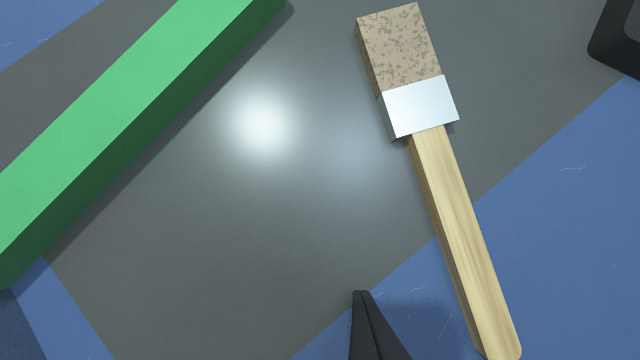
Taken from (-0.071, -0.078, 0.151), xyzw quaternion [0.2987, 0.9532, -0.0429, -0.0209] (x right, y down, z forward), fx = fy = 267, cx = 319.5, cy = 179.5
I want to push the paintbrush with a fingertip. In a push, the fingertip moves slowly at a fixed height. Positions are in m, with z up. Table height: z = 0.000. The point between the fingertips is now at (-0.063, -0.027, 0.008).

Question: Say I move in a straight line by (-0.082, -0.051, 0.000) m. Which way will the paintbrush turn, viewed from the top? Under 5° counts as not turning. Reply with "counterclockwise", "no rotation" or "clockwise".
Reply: no rotation
